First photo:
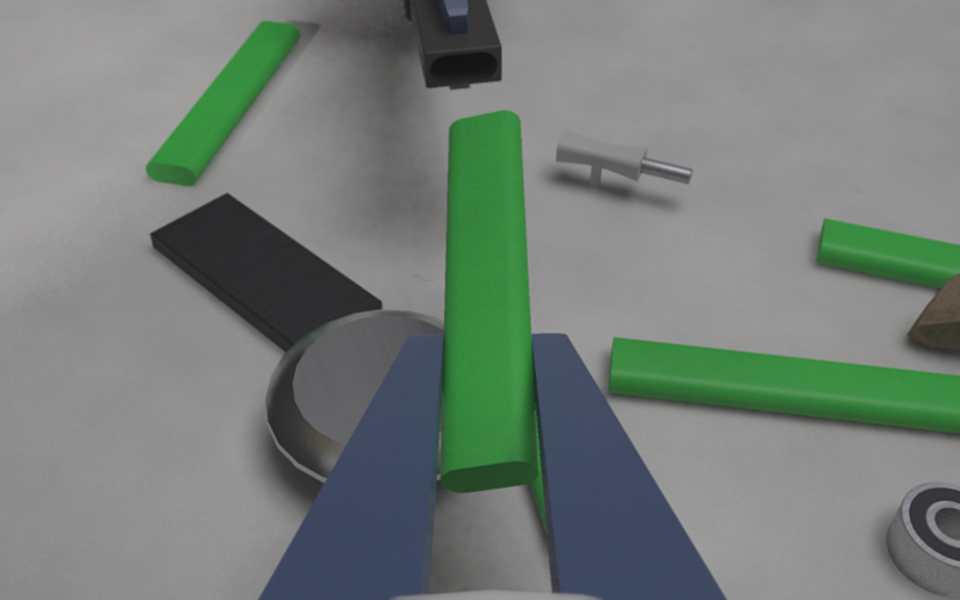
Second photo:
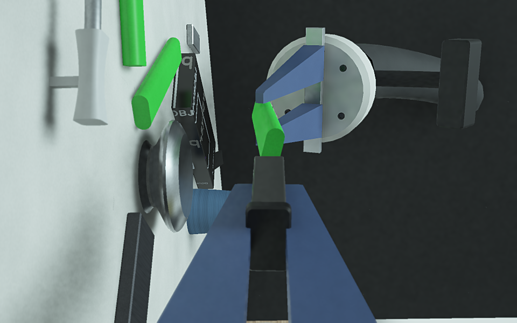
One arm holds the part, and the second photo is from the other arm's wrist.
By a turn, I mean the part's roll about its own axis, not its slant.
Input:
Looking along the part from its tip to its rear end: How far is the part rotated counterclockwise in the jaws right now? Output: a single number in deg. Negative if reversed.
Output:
-14
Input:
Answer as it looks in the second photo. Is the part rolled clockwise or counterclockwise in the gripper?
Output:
clockwise
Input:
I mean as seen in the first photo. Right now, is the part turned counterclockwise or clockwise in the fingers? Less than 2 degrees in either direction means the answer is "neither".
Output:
counterclockwise
